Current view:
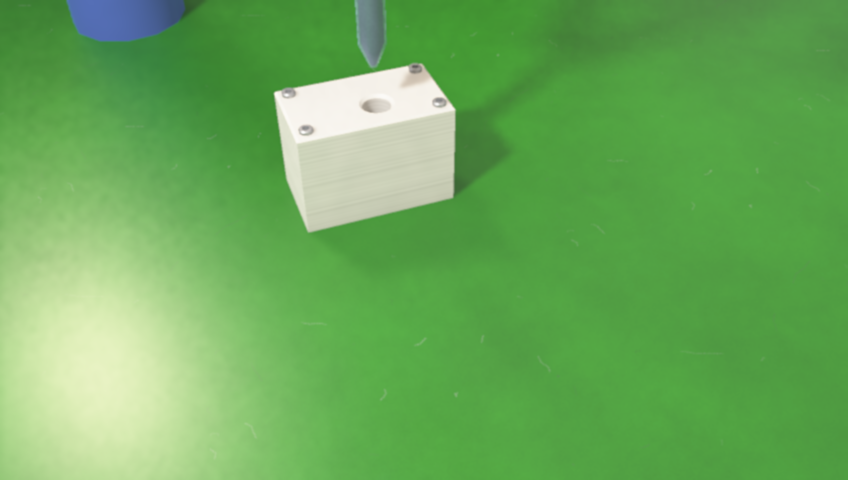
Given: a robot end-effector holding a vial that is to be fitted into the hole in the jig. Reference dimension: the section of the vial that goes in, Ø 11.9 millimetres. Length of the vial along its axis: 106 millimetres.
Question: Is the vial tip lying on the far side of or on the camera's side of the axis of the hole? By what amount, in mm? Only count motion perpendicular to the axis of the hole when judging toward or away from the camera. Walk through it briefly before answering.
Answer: Leading end at (373,65), hole at (376,103)
Gap along the axis ≈ 19.5 mm
Pushed straight in, it lands at (375,104)
Its miss has a component of 1.3 px towards the camera
Scale that way ≈ 1.23 px/mm
Offset = 1.3 / 1.23 = 1.1 mm
So: 1.1 mm to the camera's side
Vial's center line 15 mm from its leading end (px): (371,34)
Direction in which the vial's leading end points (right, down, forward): [0.00, 0.74, 0.67]
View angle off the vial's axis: 60°
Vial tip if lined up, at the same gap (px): (374,64)
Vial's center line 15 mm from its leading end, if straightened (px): (371,34)
